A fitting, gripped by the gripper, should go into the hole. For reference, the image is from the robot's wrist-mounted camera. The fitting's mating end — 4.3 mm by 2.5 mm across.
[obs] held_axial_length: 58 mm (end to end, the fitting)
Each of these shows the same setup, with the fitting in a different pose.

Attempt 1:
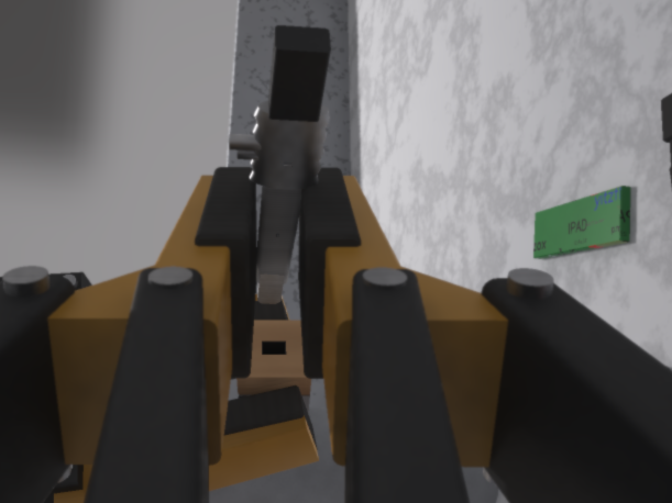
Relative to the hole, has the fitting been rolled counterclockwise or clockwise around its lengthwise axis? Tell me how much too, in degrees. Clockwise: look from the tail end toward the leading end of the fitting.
clockwise, 0.3°
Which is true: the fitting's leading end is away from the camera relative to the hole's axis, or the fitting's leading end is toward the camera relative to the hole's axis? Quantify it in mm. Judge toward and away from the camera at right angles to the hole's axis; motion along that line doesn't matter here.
away, 0.5 mm
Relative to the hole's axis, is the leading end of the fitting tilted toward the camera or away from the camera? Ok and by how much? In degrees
toward, 1.6°
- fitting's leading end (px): (268, 300)
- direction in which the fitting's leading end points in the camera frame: [-0.08, 0.63, 0.78]

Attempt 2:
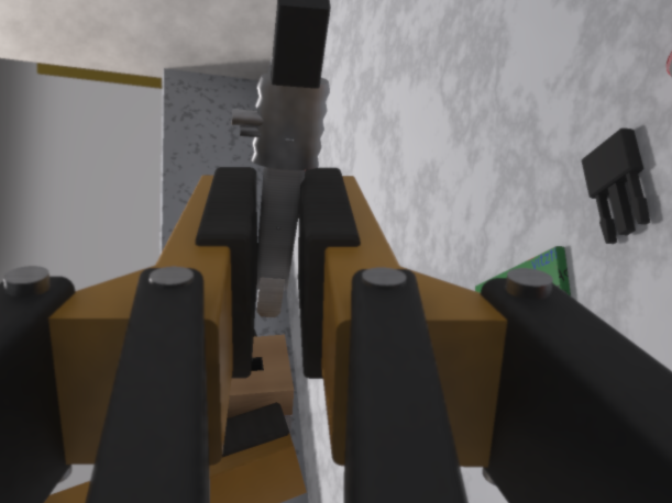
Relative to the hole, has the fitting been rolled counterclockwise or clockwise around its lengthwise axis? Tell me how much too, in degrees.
clockwise, 7.2°
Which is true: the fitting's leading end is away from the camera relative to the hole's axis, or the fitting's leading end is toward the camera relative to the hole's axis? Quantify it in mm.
away, 3.1 mm
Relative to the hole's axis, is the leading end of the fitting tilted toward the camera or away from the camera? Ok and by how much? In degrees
toward, 4.4°
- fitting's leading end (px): (267, 314)
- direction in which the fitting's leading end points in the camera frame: [-0.09, 0.78, 0.62]

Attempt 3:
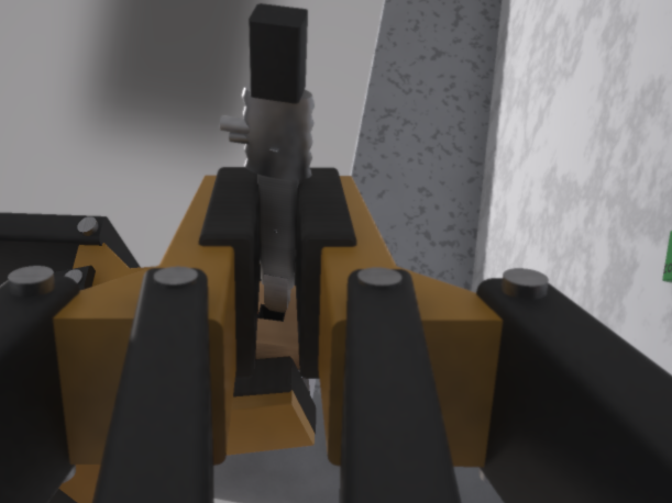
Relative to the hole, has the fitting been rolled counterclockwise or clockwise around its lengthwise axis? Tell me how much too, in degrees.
clockwise, 3.1°
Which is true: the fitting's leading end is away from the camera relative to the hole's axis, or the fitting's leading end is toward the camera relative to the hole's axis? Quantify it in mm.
toward, 0.1 mm
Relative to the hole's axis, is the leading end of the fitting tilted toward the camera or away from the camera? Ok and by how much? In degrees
toward, 7.3°
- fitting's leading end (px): (277, 308)
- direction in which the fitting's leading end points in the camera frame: [0.00, 0.71, 0.70]

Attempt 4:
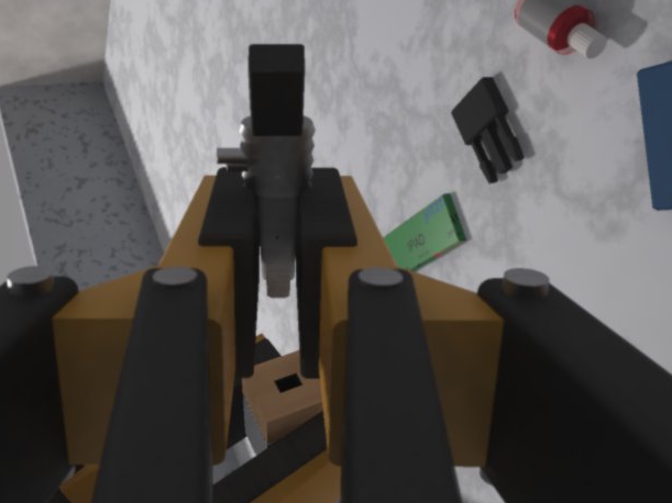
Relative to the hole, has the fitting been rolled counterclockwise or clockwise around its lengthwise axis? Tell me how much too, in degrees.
clockwise, 23.7°
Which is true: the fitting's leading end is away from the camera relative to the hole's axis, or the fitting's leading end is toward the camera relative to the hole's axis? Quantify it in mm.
away, 6.1 mm
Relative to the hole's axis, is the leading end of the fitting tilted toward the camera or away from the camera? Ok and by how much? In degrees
away, 11.6°
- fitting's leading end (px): (278, 294)
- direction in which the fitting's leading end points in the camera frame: [0.01, 0.56, 0.83]

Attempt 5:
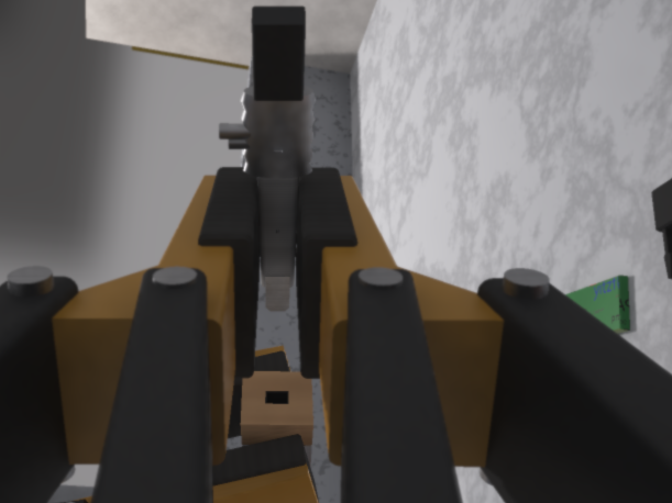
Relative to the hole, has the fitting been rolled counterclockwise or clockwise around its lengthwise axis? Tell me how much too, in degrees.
0.0°
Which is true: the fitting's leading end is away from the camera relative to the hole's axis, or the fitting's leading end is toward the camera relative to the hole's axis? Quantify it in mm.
0.0 mm
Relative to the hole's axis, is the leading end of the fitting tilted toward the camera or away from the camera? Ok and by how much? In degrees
0.0°
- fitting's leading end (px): (277, 308)
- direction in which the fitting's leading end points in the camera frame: [0.00, 0.71, 0.70]

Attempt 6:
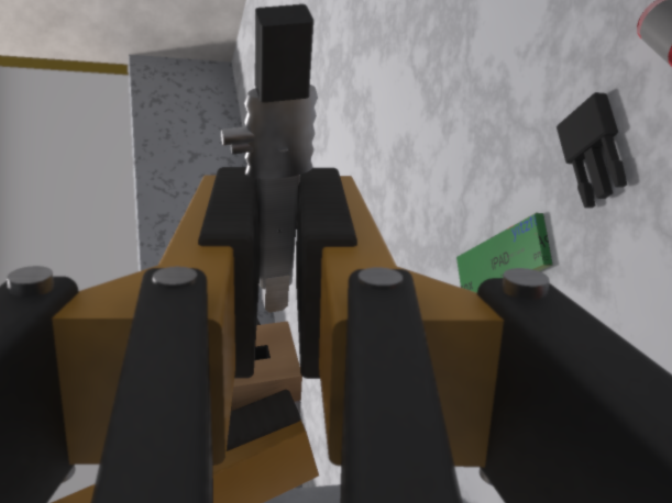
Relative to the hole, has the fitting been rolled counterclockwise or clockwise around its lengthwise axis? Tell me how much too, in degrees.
counterclockwise, 1.1°
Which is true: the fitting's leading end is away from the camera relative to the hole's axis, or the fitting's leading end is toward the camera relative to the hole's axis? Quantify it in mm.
away, 3.7 mm
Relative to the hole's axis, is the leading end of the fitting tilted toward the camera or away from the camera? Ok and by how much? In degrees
toward, 0.1°
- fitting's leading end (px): (275, 308)
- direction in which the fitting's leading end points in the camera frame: [-0.02, 0.72, 0.70]

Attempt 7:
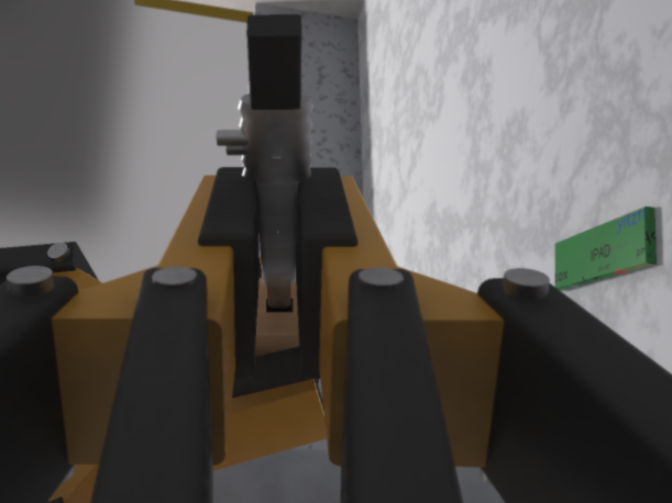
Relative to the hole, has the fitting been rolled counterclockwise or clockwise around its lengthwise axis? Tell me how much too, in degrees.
0.0°
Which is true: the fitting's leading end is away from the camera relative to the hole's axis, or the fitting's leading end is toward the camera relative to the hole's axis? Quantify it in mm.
0.0 mm
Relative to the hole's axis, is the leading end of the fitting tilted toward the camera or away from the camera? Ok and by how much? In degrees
0.0°
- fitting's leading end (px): (279, 304)
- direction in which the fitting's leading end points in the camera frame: [0.02, 0.68, 0.74]

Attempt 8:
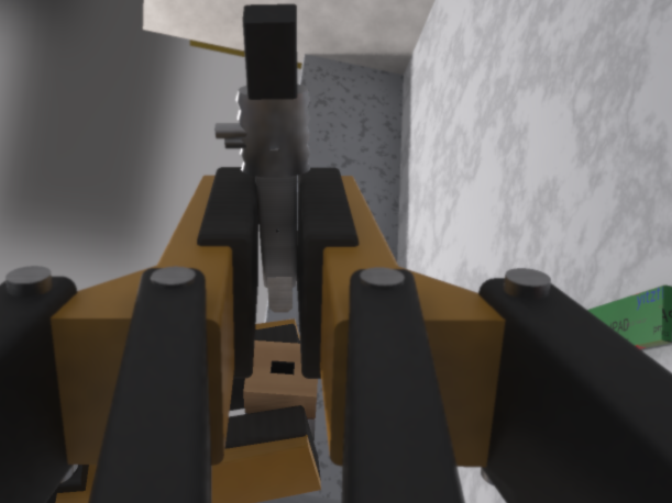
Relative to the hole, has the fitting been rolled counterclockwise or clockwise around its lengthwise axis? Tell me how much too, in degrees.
counterclockwise, 4.1°
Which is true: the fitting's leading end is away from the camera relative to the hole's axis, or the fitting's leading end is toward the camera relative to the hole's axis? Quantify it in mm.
toward, 3.9 mm
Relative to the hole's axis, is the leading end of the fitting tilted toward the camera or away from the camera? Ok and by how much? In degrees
toward, 0.5°
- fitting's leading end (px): (281, 309)
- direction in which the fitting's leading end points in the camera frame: [0.03, 0.72, 0.69]
